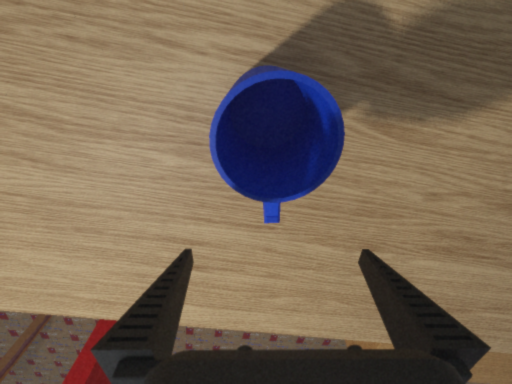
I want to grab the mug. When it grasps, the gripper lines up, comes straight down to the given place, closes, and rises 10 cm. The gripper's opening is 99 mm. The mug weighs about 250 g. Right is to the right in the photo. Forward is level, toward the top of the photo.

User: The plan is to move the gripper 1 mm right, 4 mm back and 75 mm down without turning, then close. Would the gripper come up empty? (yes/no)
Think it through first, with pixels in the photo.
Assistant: Open fingertips: [213, 195] and [325, 196]
Their height above the table: 59 mm
Way in: clear.
The fingers overlap it by 33 mm from their tips.
Width at the pads: 11 mm
Once gripped, the pads press on it head-on.
Weight: about 250 g
Center of mass: [269, 130], 54 mm horizontally from the middle of where it's gripped
The pads can hold that.
Answer: no

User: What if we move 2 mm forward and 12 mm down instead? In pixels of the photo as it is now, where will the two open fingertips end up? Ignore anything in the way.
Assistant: [196, 238] and [353, 239]

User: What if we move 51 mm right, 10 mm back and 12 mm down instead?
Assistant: [276, 253] and [425, 253]

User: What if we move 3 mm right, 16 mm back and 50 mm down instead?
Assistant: [212, 223] and [334, 224]

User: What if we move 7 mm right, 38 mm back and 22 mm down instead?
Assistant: [215, 270] and [346, 271]

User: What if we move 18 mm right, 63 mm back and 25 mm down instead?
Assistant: [232, 288] and [352, 288]

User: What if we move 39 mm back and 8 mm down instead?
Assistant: [202, 287] and [343, 287]

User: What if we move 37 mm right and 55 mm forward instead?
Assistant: [255, 168] and [461, 170]

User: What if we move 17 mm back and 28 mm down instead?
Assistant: [204, 244] and [339, 245]
